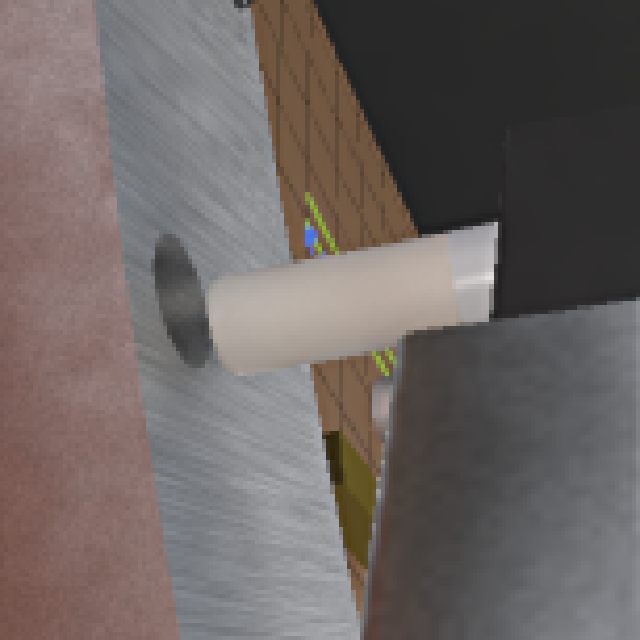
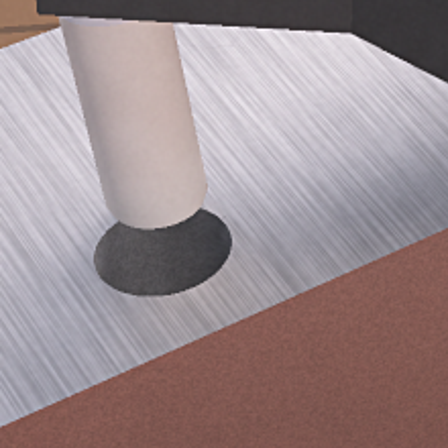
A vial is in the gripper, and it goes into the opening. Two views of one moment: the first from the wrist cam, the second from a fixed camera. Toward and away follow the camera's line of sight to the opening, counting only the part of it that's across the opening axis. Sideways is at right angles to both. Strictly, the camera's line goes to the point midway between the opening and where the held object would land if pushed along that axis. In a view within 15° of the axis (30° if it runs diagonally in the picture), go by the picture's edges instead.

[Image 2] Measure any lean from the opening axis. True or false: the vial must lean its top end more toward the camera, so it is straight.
True
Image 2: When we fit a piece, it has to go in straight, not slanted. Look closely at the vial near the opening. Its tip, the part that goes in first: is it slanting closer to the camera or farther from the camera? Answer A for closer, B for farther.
A
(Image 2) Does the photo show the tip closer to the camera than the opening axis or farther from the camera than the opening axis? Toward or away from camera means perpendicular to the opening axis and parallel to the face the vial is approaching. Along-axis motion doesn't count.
farther
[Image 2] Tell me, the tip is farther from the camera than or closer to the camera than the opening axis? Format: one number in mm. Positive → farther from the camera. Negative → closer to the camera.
4.5
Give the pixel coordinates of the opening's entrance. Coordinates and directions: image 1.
(182, 301)
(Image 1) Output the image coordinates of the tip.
(221, 327)
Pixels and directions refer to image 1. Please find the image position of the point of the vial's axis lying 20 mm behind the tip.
(445, 285)
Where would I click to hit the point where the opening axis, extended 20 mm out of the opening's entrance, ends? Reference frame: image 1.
(404, 245)
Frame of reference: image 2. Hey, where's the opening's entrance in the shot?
(163, 249)
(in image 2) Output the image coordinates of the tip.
(158, 201)
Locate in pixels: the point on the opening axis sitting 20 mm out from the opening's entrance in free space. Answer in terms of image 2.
(119, 72)
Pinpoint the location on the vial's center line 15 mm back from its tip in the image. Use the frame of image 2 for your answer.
(125, 60)
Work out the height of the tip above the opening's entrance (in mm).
1.7 mm
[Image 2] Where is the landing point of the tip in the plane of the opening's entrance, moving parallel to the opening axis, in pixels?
(162, 215)
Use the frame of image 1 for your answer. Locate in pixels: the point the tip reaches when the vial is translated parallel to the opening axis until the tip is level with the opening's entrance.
(203, 331)
